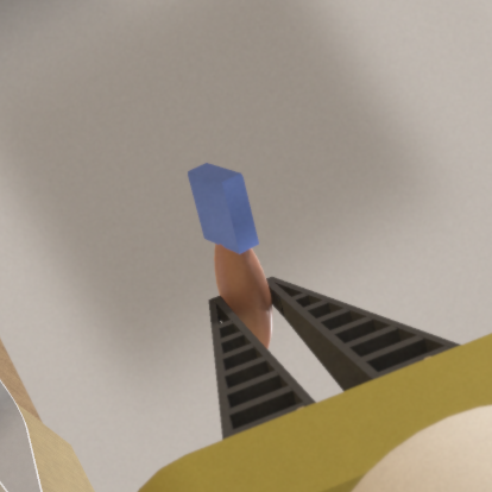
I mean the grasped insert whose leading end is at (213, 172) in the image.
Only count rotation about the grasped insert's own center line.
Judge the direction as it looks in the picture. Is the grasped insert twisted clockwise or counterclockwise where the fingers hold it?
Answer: counterclockwise
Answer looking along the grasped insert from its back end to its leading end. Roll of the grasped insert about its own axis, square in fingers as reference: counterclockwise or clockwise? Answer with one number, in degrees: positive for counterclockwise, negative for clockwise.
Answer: -16
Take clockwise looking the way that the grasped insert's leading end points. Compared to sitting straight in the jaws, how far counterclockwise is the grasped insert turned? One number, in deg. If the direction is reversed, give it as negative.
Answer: -16
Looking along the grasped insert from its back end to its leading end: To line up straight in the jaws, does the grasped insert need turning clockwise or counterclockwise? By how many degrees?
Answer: counterclockwise, 16 degrees
